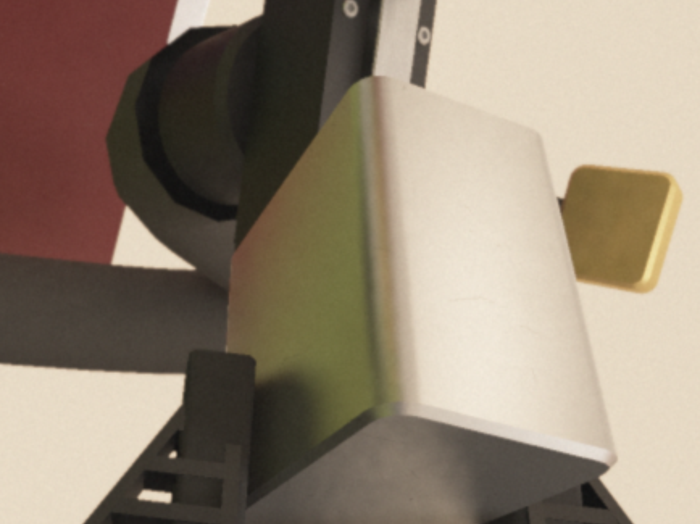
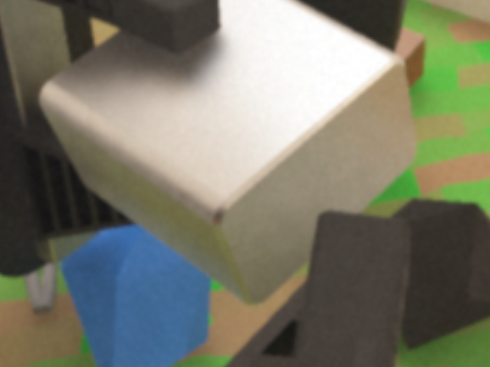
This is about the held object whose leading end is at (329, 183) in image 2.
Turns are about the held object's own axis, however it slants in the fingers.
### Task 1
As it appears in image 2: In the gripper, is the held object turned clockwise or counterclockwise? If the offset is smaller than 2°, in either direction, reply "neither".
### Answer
counterclockwise
